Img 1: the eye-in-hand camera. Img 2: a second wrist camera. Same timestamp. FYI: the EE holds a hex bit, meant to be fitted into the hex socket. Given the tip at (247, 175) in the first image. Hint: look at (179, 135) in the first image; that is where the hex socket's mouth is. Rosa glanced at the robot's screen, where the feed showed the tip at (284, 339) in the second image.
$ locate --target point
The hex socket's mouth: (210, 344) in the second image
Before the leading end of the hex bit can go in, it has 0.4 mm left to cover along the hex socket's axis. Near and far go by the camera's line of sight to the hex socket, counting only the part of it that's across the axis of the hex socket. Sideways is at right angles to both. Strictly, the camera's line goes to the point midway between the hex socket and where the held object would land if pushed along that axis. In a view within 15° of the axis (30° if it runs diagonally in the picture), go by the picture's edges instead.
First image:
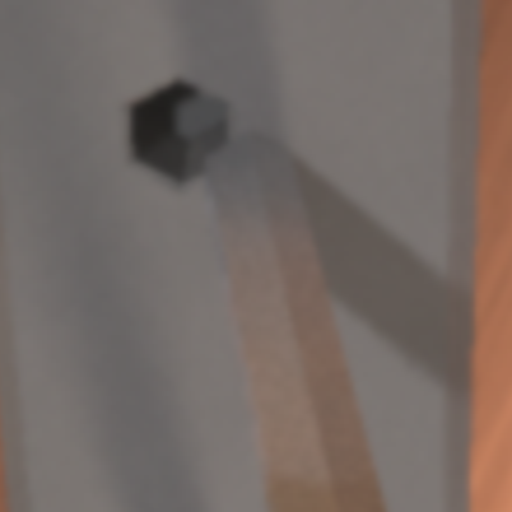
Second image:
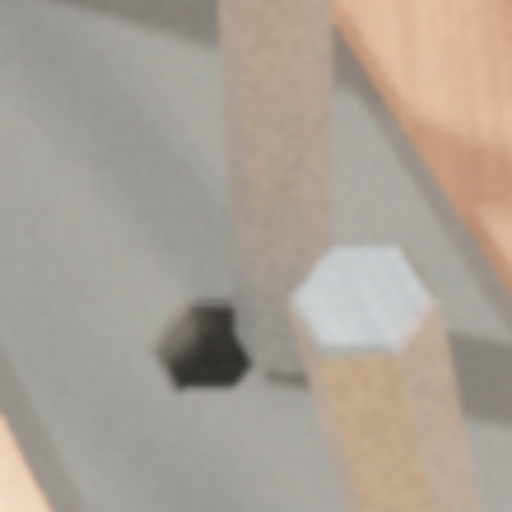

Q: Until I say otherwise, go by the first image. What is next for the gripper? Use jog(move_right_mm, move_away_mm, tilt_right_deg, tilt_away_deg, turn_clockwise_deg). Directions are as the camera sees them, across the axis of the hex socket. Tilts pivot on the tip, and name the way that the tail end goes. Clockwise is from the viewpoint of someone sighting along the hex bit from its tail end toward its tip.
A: jog(-3.4, -1.4, -8, 1, 0)
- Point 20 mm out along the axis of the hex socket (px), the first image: (148, 337)
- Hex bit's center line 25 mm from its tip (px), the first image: (310, 444)
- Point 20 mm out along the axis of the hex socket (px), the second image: (130, 106)
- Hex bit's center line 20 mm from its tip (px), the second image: (277, 77)
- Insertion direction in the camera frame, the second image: [-0.01, 0.55, 0.84]
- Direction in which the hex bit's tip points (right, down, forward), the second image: [-0.13, 0.60, 0.79]
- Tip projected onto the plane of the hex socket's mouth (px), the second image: (285, 344)
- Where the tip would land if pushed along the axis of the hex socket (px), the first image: (247, 171)
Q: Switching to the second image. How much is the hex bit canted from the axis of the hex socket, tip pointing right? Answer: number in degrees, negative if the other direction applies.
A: -8
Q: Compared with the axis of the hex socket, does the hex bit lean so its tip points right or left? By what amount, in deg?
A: Left, 8°
